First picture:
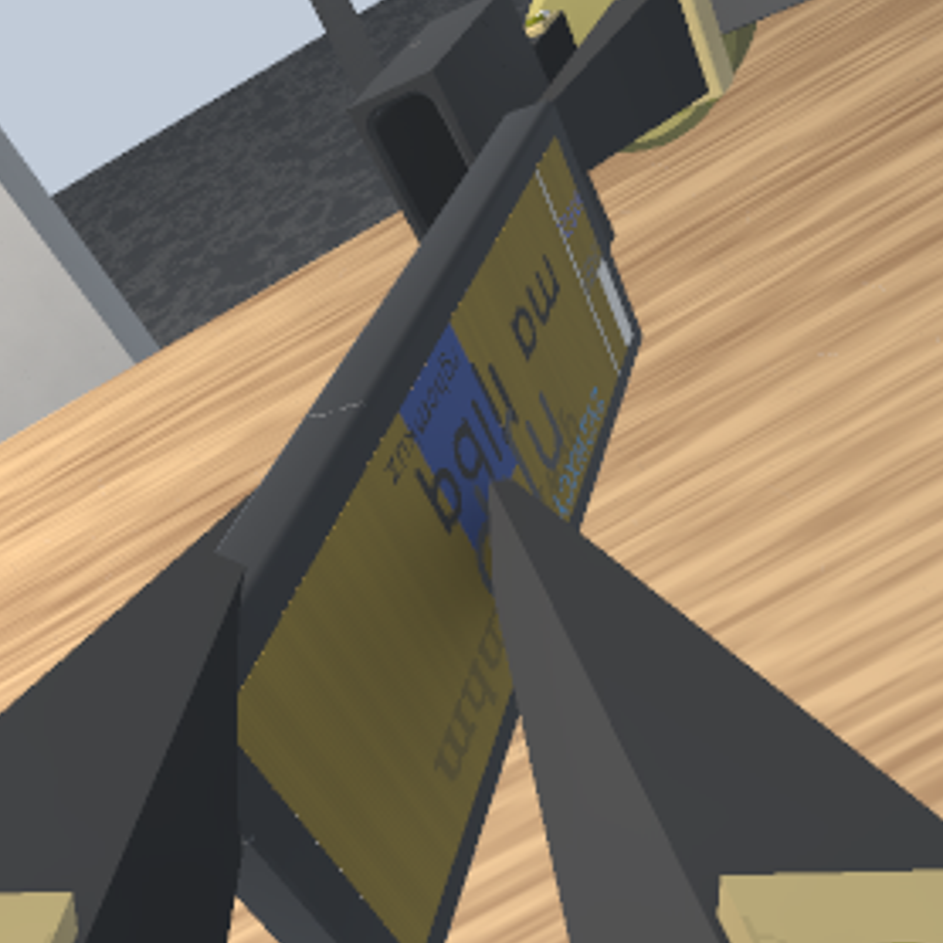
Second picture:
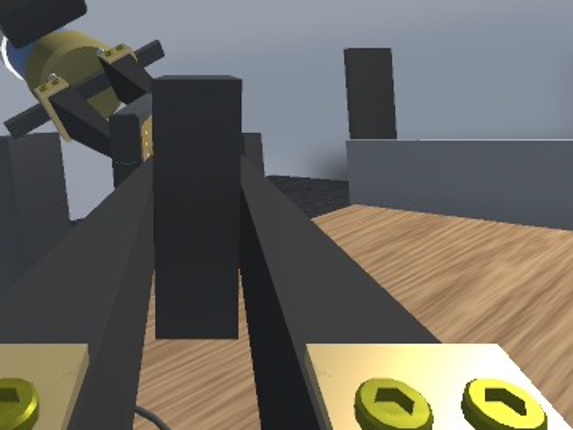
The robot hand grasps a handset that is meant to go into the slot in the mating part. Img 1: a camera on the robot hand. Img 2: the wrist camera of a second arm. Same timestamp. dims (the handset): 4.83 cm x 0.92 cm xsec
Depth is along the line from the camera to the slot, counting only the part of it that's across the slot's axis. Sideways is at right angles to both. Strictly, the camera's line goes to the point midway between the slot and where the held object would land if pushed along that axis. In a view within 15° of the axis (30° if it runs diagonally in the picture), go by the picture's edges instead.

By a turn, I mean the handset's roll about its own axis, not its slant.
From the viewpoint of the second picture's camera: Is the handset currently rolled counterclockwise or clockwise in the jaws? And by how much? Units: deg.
27° clockwise
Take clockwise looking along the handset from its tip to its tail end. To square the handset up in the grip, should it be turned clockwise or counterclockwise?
Counterclockwise
